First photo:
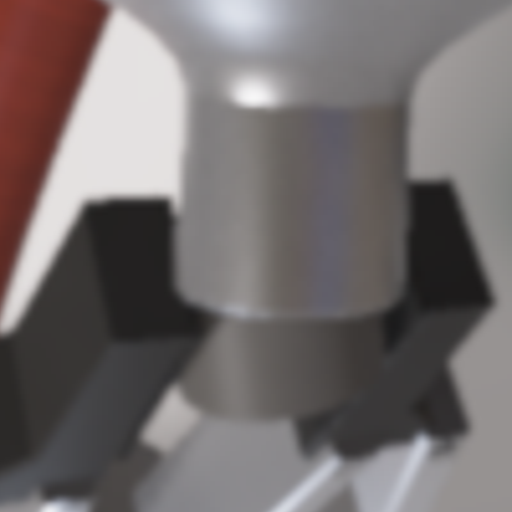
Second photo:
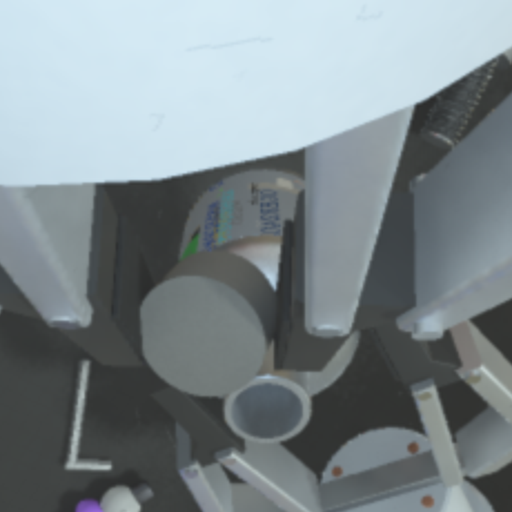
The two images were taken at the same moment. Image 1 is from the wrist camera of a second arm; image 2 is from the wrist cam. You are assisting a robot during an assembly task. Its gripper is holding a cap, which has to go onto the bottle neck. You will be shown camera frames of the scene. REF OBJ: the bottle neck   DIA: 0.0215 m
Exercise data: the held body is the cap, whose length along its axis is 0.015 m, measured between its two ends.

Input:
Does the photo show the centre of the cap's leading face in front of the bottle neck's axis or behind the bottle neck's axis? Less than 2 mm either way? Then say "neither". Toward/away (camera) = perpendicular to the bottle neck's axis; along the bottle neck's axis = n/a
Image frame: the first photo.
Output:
behind
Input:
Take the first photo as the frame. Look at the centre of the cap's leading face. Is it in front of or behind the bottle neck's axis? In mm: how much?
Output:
behind, 33 mm
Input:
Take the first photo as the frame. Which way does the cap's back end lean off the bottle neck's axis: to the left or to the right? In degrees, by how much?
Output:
right, 9°
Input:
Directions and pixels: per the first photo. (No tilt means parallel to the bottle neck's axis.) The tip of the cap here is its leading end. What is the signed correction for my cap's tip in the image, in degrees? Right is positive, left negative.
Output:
9°
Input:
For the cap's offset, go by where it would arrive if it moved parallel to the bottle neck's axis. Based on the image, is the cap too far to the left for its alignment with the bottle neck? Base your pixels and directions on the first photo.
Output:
Yes
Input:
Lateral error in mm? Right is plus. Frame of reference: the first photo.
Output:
-3 mm
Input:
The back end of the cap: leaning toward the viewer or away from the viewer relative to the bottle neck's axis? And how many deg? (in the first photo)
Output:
away, 12°
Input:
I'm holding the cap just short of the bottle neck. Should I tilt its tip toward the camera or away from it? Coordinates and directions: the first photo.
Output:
Away from the camera.
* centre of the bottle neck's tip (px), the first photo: (289, 291)
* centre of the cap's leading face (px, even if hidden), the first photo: (265, 255)
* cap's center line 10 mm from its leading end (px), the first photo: (276, 332)
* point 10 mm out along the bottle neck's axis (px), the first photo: (285, 393)
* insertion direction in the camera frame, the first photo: [0.05, -0.99, -0.10]
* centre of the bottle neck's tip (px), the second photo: (267, 411)
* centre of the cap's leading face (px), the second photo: (220, 308)
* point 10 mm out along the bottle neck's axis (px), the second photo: (267, 439)
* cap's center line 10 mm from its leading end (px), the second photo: (206, 328)
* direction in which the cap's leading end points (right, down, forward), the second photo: [0.22, -0.51, 0.83]
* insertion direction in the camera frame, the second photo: [0.00, -0.63, 0.78]
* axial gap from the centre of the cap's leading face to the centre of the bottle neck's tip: 4 mm
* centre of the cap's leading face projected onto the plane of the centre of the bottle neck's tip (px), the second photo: (220, 299)
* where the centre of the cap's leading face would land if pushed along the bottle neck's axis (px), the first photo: (267, 225)
